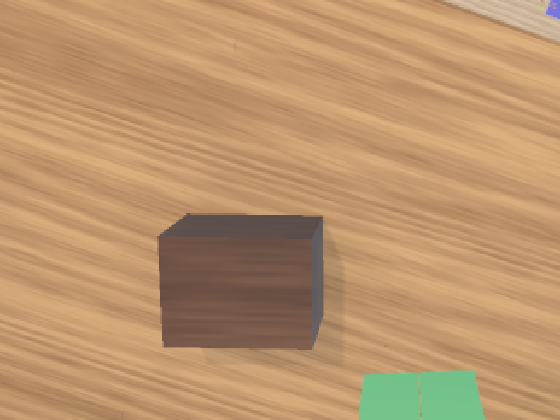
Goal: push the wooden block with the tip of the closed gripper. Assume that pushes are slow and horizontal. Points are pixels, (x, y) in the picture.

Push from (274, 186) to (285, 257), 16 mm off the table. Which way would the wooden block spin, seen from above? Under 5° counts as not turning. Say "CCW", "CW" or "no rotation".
CW
